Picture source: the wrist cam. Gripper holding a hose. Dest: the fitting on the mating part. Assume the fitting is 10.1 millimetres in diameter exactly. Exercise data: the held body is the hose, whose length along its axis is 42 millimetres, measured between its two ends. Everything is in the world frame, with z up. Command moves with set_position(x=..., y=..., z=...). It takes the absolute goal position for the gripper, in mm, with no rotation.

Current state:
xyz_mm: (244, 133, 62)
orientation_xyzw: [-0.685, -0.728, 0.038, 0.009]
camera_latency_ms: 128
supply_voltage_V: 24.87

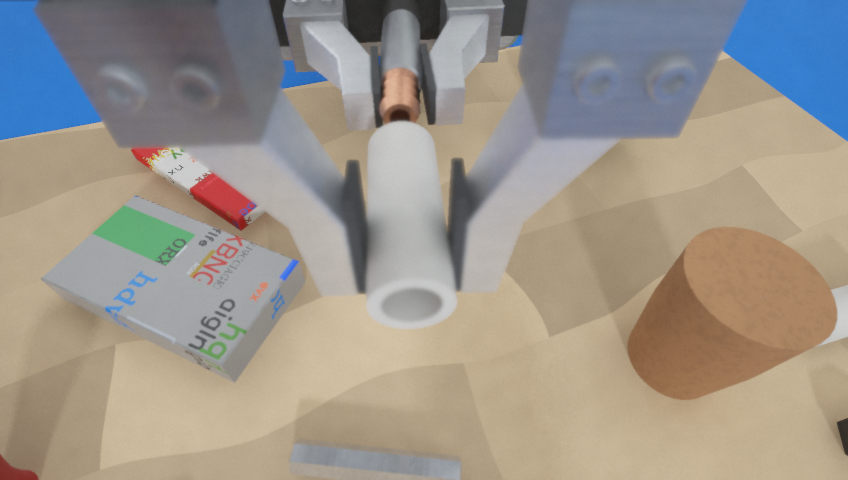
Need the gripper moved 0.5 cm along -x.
set_position(x=239, y=133, z=62)
